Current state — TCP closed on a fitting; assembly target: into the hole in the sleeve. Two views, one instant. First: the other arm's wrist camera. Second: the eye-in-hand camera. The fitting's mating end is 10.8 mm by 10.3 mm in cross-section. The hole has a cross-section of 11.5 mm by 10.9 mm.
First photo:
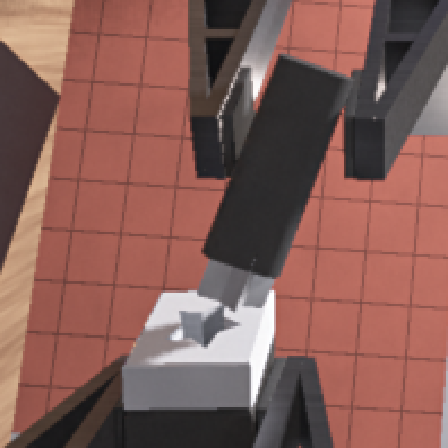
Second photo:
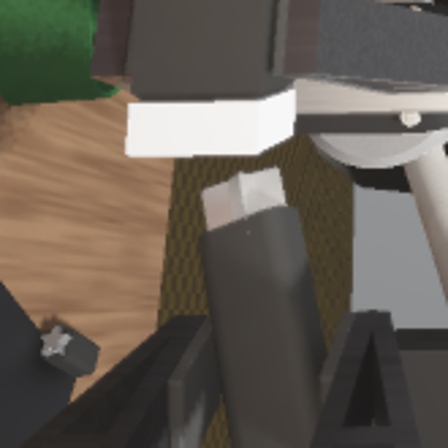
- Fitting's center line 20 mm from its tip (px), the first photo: (276, 170)
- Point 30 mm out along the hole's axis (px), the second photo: (201, 368)
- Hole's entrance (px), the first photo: (203, 324)
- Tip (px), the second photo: (241, 180)

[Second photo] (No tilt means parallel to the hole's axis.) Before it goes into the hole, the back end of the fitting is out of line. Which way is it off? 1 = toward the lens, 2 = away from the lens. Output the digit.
1

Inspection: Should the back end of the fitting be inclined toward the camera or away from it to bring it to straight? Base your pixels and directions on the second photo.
The back end should be inclined 23° away from the camera.
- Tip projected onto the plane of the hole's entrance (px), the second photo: (243, 144)
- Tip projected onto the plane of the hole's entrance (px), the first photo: (228, 327)
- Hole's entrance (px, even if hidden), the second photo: (214, 145)

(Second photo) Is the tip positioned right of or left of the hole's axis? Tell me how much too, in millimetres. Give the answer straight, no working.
Right, 4.1 mm

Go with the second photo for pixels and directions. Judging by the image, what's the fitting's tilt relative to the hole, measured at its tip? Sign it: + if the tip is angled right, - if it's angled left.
-13°

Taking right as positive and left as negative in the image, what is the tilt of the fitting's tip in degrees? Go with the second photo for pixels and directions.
-13°
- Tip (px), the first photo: (228, 297)
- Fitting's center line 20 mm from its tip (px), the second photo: (267, 326)
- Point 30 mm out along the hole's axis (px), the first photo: (198, 142)
